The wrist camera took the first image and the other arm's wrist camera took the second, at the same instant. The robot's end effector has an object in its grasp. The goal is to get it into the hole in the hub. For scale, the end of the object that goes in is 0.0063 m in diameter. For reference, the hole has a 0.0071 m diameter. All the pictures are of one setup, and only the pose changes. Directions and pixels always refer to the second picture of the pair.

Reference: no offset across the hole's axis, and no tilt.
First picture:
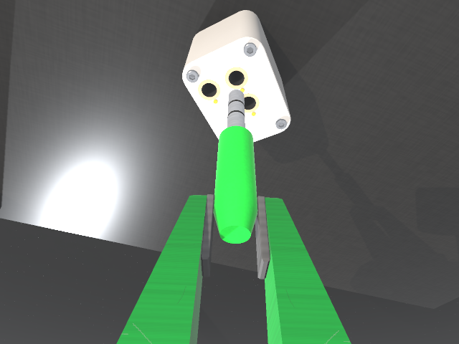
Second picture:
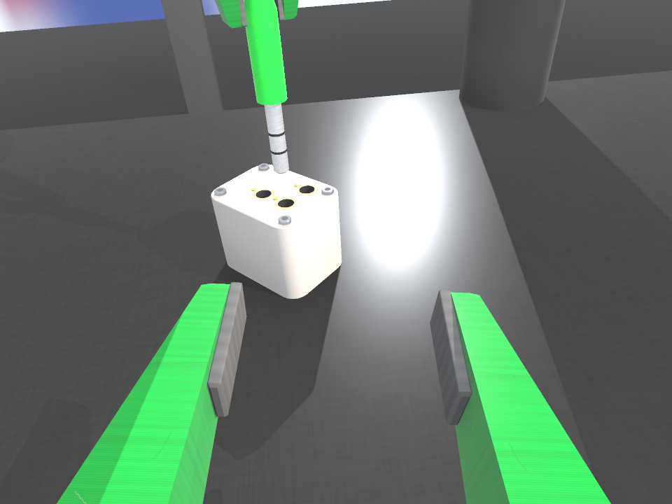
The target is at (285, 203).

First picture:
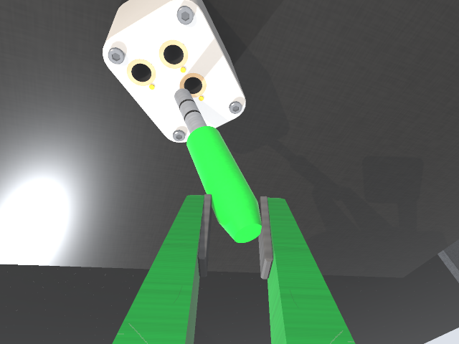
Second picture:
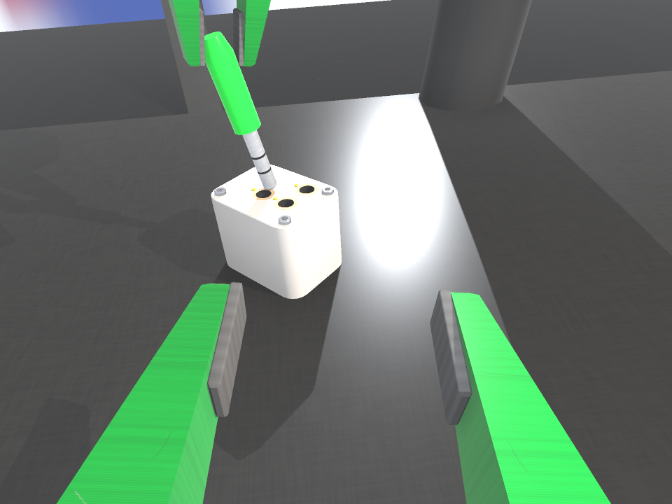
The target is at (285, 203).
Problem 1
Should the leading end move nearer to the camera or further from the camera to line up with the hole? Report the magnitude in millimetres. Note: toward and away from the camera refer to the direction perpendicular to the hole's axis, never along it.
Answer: 14.5 mm nearer

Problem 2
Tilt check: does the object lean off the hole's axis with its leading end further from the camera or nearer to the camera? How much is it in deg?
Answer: 2° further

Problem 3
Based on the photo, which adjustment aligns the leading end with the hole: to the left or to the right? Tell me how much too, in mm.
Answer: 5.5 mm right
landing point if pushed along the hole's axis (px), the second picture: (271, 188)
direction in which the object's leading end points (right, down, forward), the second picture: [0.24, 0.73, 0.64]

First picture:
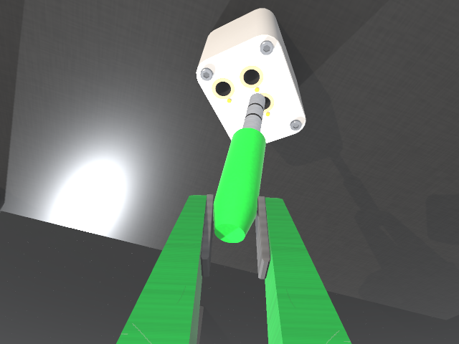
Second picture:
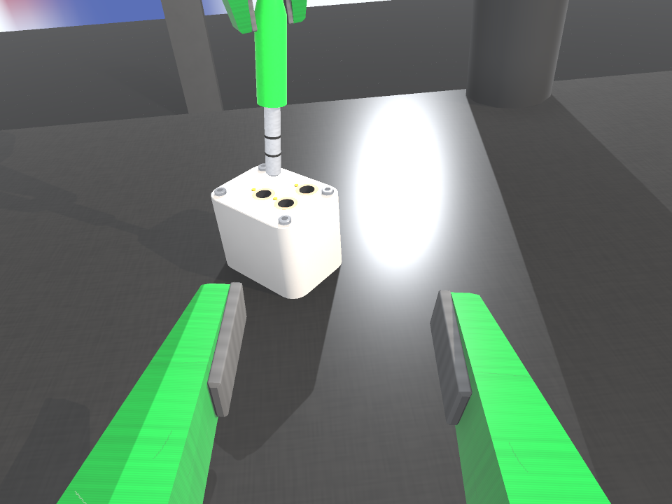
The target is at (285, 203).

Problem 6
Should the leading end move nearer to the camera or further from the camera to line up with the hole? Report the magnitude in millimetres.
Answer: 2.2 mm nearer

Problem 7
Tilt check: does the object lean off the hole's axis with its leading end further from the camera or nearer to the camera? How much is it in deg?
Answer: 1° nearer

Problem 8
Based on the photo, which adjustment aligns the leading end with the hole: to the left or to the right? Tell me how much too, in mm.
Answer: 3.5 mm right
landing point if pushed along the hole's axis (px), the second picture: (277, 201)
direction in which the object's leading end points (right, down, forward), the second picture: [-0.05, 0.81, 0.58]

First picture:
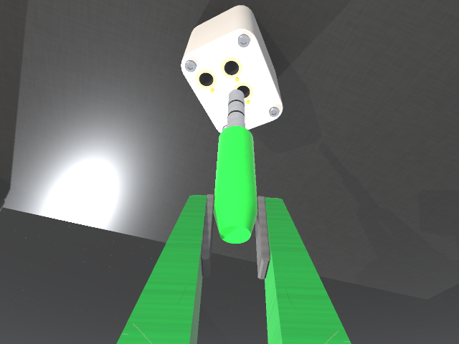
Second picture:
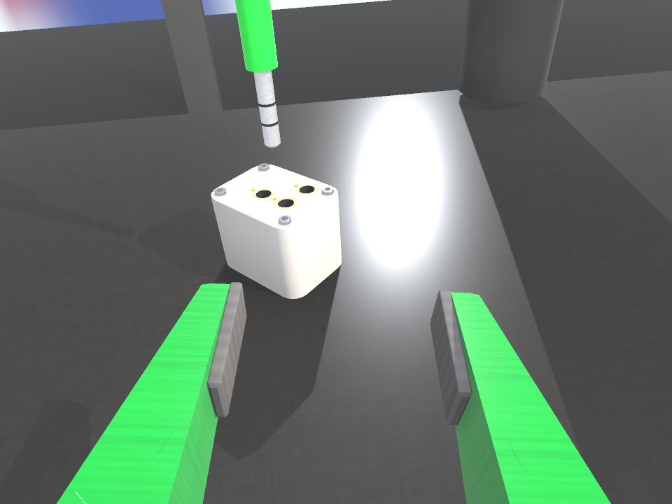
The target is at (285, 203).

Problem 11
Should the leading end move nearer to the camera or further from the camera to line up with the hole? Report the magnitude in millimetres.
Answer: 1.5 mm further

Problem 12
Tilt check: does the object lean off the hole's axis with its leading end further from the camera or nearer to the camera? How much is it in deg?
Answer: 0°

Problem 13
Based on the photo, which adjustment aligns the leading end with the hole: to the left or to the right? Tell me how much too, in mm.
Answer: 2.0 mm right
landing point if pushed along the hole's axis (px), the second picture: (281, 205)
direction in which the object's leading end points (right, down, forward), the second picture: [0.06, 0.79, 0.61]

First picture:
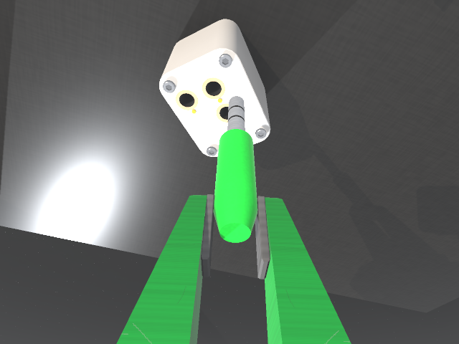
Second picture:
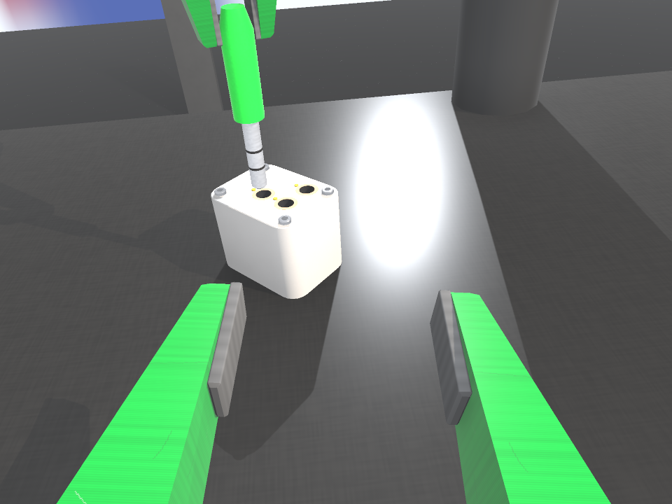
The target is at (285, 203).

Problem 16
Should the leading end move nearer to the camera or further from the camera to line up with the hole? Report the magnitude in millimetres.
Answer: 2.9 mm further

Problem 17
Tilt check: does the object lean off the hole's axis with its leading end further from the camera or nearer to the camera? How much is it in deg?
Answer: 3° further

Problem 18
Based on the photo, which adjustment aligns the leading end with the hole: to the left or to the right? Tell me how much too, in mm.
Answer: 9.7 mm right
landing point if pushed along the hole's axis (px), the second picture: (263, 210)
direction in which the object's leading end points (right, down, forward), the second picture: [0.03, 0.76, 0.65]

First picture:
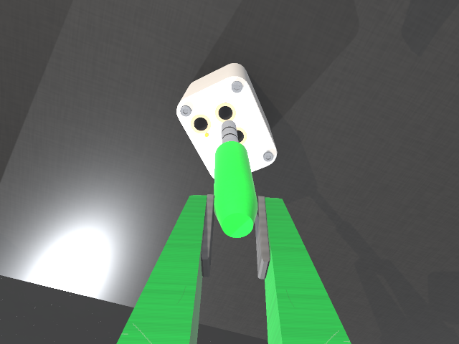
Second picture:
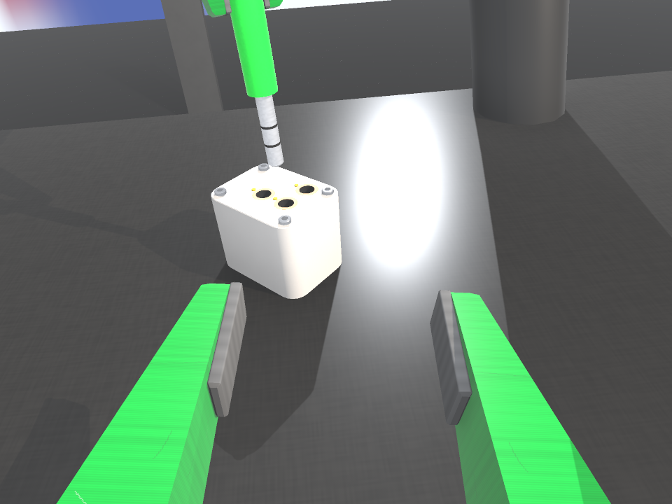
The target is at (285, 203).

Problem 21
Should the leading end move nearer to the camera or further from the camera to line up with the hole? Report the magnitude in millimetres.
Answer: 0.7 mm further

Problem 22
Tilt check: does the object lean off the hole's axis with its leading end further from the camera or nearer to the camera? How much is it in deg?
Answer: 1° further

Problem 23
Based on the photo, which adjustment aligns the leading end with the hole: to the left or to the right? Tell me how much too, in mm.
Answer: 1.8 mm right
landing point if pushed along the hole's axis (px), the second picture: (281, 204)
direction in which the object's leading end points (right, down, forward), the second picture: [0.10, 0.77, 0.62]
